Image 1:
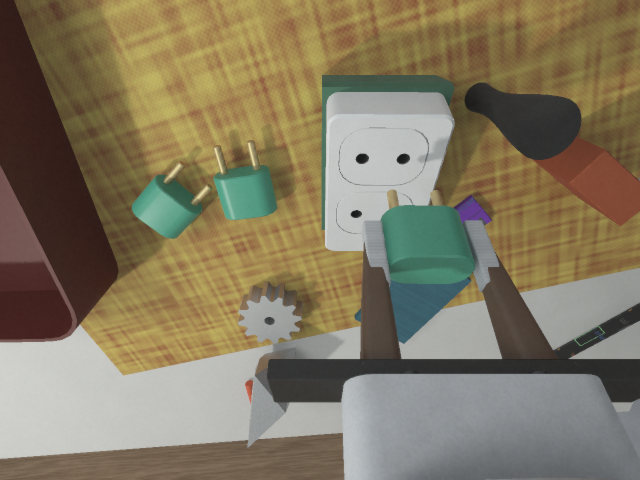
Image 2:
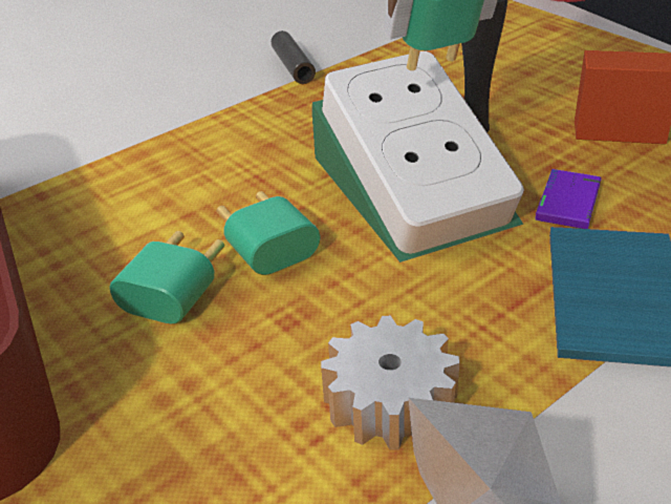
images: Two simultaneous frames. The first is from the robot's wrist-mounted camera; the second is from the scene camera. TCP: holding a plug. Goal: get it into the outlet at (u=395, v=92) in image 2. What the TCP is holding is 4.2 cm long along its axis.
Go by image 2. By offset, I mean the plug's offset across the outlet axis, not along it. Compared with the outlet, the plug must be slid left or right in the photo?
Left
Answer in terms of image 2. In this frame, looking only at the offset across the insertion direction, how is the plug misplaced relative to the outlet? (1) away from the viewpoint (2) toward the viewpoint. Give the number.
1
